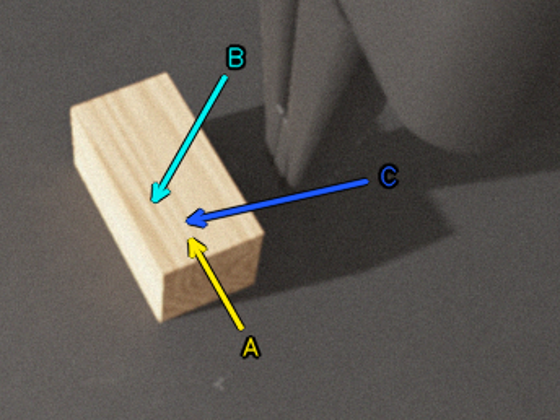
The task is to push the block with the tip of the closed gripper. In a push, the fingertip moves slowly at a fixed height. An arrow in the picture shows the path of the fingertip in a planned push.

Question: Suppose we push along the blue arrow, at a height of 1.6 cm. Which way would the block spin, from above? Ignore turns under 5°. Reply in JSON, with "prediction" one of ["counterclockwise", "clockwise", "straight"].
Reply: {"prediction": "clockwise"}
